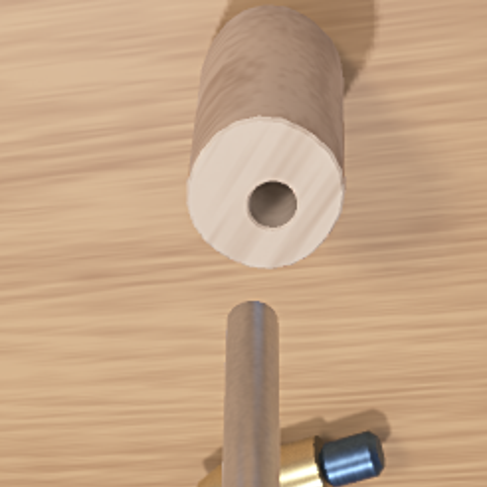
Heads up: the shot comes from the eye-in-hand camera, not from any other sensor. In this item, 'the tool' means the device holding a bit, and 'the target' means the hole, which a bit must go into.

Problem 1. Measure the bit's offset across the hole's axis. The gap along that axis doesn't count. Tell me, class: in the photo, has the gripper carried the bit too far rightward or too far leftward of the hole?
It has carried it too far leftward.
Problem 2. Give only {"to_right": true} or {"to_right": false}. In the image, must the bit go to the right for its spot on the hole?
{"to_right": true}
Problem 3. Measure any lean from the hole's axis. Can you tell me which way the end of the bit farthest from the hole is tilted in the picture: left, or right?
Right
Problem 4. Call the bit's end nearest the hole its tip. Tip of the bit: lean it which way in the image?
Right
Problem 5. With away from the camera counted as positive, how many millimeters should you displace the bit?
10.8 mm
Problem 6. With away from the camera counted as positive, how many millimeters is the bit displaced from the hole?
-10.8 mm
